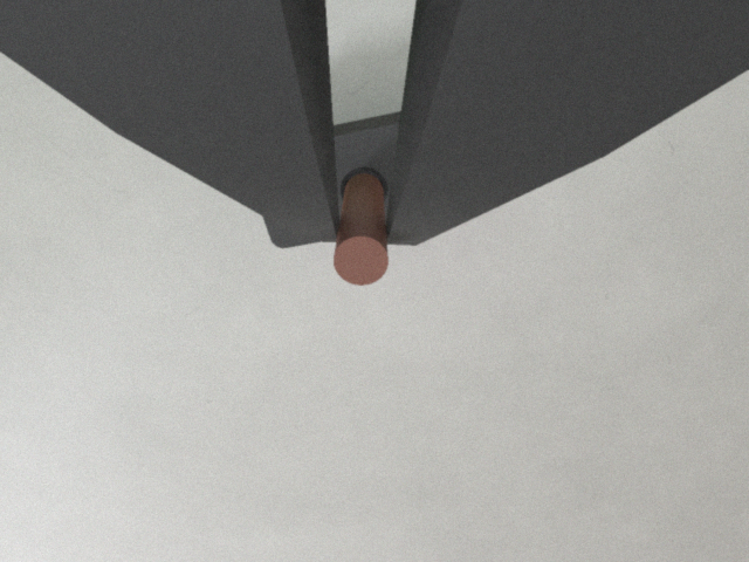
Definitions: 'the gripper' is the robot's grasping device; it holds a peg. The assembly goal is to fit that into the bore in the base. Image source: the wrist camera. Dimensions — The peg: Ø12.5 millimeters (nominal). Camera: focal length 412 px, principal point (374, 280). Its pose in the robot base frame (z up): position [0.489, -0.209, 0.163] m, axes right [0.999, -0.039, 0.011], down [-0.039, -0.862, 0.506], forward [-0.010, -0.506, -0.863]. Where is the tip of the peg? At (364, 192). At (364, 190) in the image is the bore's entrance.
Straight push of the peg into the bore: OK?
Yes. It's lined up and straight, so slide it straight in.
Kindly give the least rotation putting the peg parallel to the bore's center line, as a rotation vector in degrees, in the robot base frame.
[0, 0, 0]
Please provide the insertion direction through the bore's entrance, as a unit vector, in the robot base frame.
[0.00, 0.00, -1.00]
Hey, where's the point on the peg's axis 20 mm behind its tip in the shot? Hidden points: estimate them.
(363, 214)
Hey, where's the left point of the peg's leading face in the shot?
(345, 191)
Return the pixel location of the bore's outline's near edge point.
(364, 171)
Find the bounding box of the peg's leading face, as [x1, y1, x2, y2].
[345, 173, 383, 210]
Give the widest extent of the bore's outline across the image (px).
40 px
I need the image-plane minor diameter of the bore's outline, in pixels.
38 px
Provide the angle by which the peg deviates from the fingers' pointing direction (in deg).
45°
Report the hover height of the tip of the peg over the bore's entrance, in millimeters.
2 mm
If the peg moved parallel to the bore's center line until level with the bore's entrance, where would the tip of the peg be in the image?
(364, 190)
